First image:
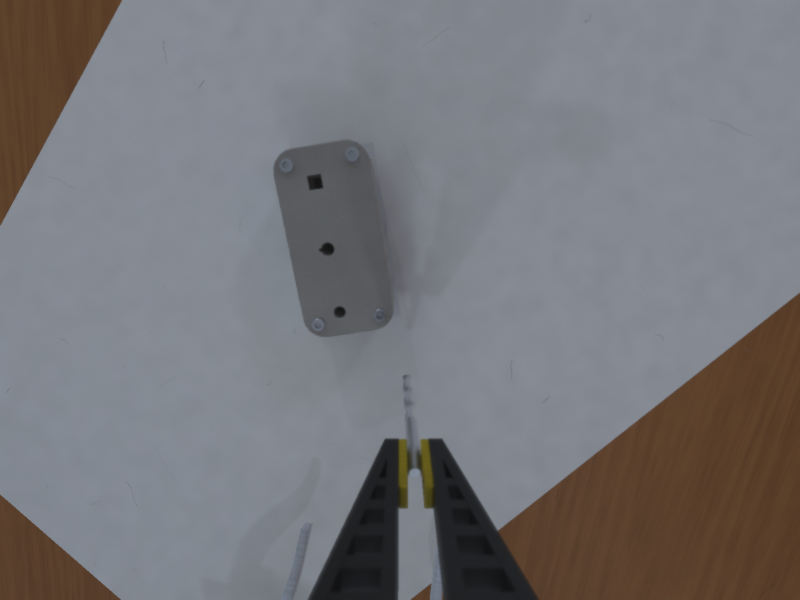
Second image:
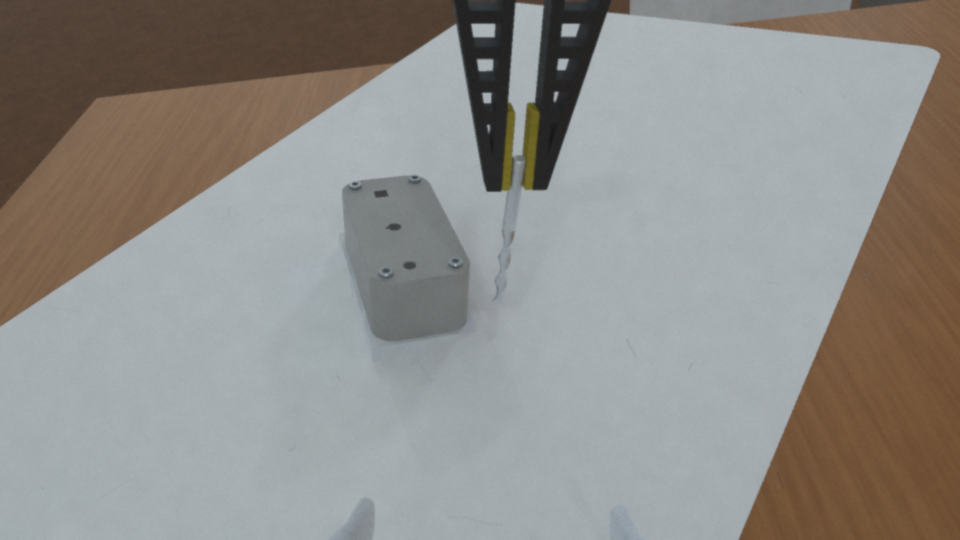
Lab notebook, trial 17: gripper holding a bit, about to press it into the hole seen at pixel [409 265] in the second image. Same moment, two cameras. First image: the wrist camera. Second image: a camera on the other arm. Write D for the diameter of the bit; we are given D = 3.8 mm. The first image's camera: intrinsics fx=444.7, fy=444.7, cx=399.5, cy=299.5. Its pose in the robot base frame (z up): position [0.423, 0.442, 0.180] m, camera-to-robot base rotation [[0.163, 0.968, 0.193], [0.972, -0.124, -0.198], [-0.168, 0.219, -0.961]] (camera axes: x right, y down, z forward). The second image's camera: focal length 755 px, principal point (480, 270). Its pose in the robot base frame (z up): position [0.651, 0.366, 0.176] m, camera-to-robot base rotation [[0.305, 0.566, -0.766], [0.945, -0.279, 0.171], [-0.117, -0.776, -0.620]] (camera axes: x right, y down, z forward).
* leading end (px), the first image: (407, 376)
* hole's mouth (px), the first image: (339, 312)
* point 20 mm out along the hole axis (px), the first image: (331, 326)
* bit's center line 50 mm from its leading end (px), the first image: (414, 467)
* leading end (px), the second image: (497, 301)
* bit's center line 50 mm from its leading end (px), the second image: (518, 165)
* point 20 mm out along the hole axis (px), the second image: (409, 212)
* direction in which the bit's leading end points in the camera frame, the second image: [-0.09, 0.73, 0.68]
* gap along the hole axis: 2.2 mm
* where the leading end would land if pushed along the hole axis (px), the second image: (497, 306)
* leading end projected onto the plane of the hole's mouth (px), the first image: (407, 374)
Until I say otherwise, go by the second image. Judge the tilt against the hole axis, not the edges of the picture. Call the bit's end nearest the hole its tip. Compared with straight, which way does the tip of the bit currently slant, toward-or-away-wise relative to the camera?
Away from the camera
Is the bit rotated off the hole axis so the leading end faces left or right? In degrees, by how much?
left, 2 deg
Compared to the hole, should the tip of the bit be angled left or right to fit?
Right.
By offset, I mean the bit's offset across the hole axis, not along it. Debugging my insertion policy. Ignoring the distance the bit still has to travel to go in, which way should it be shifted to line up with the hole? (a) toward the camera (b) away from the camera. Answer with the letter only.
b
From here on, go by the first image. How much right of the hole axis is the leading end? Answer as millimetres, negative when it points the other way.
29.2
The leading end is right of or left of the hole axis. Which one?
right
